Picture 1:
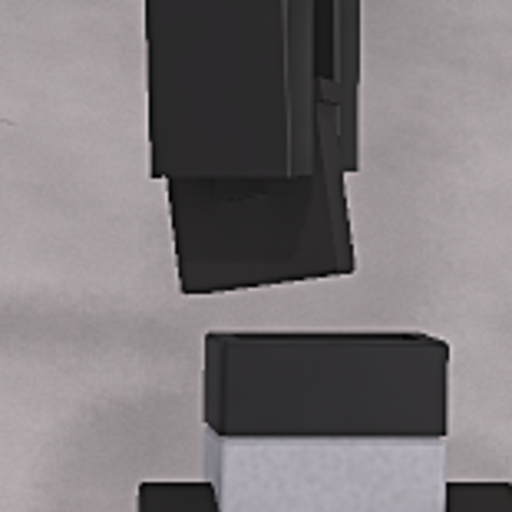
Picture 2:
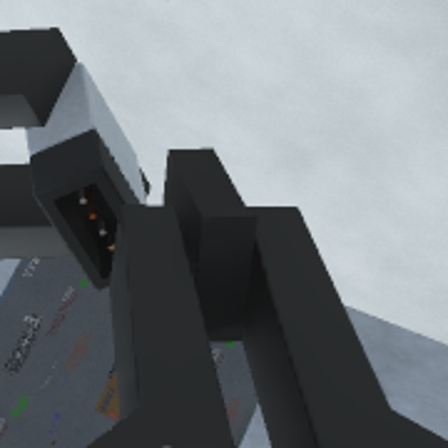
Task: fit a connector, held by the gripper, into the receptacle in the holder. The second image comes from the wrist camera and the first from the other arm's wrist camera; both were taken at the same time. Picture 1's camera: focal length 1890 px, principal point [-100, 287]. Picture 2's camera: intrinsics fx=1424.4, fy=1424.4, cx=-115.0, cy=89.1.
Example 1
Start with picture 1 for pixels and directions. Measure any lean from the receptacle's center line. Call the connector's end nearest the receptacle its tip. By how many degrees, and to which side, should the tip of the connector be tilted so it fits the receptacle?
8° to the left

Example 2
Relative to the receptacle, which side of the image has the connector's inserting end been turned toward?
Right

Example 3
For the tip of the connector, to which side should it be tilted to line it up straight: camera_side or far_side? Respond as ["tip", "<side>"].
["tip", "far_side"]

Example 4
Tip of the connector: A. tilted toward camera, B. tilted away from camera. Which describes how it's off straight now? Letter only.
A

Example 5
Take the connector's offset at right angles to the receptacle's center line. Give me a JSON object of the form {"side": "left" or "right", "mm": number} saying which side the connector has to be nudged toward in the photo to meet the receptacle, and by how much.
{"side": "right", "mm": 4.9}

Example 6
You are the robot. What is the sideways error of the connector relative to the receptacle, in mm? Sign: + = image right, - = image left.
-4.9 mm

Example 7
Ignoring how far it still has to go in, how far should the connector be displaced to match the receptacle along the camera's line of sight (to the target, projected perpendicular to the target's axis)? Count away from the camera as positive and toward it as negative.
-11.2 mm

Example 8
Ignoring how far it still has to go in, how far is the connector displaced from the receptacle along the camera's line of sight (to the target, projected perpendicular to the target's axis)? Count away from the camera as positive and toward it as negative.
+11.2 mm

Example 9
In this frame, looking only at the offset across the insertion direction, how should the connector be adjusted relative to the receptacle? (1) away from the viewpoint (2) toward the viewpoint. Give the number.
2
